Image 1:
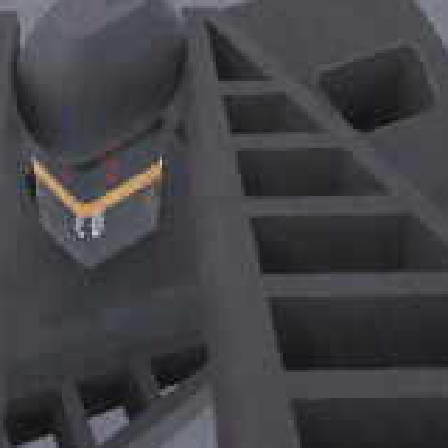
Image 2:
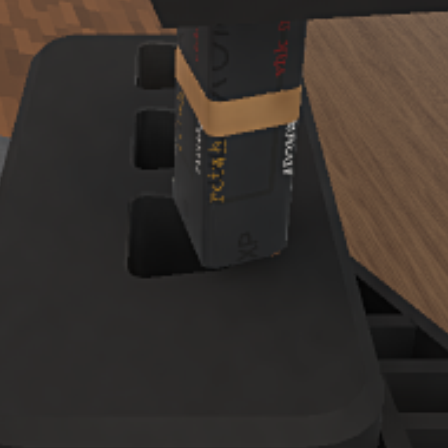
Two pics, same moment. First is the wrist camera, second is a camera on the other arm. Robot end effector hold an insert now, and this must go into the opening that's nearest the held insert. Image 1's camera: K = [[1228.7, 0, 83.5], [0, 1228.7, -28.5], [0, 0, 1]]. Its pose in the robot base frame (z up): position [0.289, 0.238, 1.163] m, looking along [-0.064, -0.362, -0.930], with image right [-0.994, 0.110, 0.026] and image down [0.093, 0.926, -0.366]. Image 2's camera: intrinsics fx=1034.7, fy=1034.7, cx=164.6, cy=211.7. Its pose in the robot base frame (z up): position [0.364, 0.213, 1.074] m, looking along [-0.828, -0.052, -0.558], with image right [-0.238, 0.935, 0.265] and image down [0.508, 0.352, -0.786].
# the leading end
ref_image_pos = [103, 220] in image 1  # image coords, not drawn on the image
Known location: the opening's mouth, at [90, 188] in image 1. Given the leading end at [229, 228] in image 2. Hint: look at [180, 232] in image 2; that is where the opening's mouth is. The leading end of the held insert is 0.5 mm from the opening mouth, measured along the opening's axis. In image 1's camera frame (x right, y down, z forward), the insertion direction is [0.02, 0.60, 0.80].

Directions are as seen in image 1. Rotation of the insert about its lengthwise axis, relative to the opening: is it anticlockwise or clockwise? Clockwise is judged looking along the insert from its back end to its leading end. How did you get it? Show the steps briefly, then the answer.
Across its leading end, its midline runs from [60, 247] to [146, 194]
Matched to the opening, that would run from [55, 237] to [151, 203]
So it's rolled about 12° anticlockwise
Answer: Anticlockwise

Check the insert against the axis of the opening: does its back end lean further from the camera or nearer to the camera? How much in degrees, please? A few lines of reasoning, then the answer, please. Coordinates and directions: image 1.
Leading end at [103, 220]
30 mm back along its center line: [101, 89]
If it were straight, that would be at [100, 85]
The difference has a component of 3.6 px nearer to the camera
At about 8.8 px/mm, that's 3.6 / 8.8 = 0.4 mm
Its back end leans asin(0.4 / 30) = 1° that way, so its leading end points further from the camera
Answer: Nearer, 1 degree

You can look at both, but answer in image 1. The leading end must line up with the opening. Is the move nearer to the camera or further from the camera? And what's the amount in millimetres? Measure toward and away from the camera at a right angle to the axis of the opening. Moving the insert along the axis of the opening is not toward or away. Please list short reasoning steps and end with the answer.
Image 1: leading end at [103, 220], opening at [90, 188]
Image 2: leading end at [229, 228], opening at [180, 232]
Let g be the gap along the axis, d the offset away from image 1's camera, and s the offset to the right in image 1
s ≈ 1.4 mm
In image 1 it looks -3.8 mm out along the axis: 0.45 g + 0.89 d - 0.01 s = -3.8
In image 2 it looks 0.4 mm out along the axis: 0.83 g + 0.17 d + 0.53 s = 0.4
Solving: g = 0.5 mm, d = -4.5 mm
Answer: Further, 4.5 mm
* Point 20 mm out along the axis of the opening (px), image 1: [87, 101]
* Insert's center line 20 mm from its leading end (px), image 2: [240, 34]
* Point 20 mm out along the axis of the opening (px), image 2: [182, 39]
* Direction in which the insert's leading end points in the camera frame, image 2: [-0.01, 0.84, 0.54]
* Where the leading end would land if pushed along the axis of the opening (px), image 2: [229, 233]
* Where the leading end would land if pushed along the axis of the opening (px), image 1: [103, 222]
